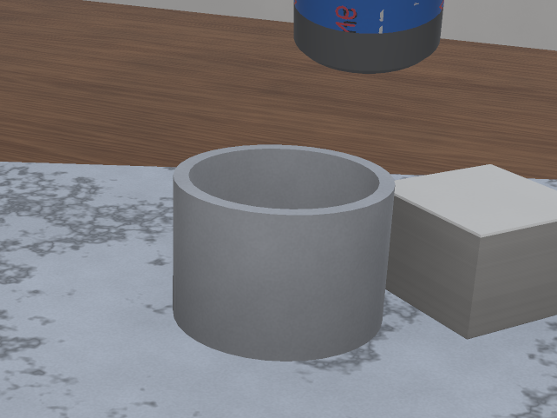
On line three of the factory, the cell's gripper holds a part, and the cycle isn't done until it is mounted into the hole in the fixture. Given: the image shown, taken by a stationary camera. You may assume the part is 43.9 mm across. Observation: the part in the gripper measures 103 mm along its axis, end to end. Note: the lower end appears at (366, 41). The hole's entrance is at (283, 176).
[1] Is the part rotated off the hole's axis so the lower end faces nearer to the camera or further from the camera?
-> further
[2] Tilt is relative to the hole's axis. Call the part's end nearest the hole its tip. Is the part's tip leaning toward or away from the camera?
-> It's leaning away from the camera.
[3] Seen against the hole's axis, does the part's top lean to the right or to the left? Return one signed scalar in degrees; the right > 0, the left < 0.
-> -2
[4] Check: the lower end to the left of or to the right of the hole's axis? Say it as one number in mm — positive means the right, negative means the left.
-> +21
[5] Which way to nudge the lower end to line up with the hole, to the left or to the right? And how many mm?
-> 21 mm left
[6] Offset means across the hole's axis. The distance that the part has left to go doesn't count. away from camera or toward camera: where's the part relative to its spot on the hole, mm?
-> away from camera, 40 mm
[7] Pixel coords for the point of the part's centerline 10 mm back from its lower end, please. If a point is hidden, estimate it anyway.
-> (367, 10)
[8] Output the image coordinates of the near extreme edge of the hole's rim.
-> (278, 208)
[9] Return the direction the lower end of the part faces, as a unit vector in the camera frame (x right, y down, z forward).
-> [0.03, 0.77, 0.63]
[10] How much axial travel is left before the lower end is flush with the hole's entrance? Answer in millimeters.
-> 31 mm
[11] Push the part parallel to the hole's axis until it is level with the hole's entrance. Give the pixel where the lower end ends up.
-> (358, 141)
